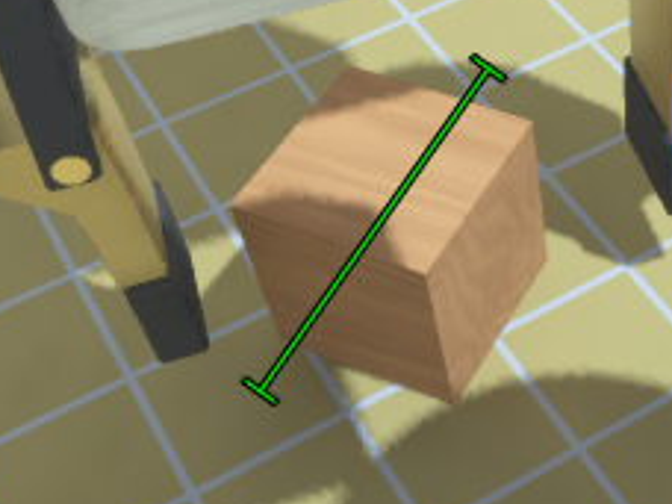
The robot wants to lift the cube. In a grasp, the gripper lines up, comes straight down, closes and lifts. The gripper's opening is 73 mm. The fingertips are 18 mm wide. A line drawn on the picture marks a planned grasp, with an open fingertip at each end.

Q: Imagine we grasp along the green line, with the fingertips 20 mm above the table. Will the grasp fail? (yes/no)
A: no
